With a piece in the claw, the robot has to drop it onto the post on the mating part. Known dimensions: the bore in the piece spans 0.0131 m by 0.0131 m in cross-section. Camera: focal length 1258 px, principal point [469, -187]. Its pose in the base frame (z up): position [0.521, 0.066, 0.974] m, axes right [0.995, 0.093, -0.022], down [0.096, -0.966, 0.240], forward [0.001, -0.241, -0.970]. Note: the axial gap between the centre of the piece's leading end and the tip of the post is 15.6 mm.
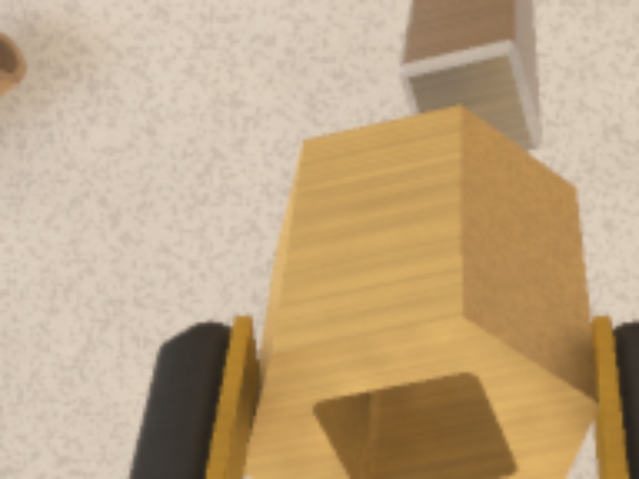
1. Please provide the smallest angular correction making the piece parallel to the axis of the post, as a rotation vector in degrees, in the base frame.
[-15, -3, 0]
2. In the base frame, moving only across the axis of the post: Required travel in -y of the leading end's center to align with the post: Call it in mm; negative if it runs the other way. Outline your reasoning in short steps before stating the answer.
Move right ≈ 3.8 mm, along [1.00, 0.02, 0.00]
Move away from the camera ≈ -3.0 mm, along [0.02, -1.00, 0.00]
y: 3.8 × 0.02 + -3.0 × -1.0 = 3.1 mm
Answer: -3.1
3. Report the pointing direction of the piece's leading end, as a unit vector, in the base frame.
[-0.05, 0.26, -0.96]
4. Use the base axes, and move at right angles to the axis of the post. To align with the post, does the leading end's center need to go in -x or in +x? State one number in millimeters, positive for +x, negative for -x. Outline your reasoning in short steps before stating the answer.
Move right ≈ 3.8 mm, along [1.00, 0.02, 0.00]
Move away from the camera ≈ -3.0 mm, along [0.02, -1.00, 0.00]
x: 3.8 × 1.0 + -3.0 × 0.02 = 3.7 mm
Answer: 3.7
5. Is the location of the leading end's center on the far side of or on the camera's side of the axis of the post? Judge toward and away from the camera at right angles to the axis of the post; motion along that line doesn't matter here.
Far side
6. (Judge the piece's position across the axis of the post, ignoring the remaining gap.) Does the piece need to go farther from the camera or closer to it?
Closer to the camera, by 3.0 mm.
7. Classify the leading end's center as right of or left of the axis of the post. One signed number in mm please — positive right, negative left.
-3.8
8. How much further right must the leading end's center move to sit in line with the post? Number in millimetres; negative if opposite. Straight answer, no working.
3.8
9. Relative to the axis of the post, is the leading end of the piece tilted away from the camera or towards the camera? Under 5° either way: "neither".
Towards
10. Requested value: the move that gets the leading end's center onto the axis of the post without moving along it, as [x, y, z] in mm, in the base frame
[3.7, 3.1, 0.0]
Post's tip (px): [470, 111]
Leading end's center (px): [423, 217]
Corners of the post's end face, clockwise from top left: [407, 76], [508, 53], [533, 145], [434, 168]
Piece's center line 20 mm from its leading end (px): [417, 414]
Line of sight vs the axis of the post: 27°
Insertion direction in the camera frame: [0.02, -0.24, 0.97]
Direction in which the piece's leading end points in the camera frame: [-0.01, -0.49, 0.87]
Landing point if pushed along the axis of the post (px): [432, 135]
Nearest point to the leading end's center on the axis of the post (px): [467, 191]
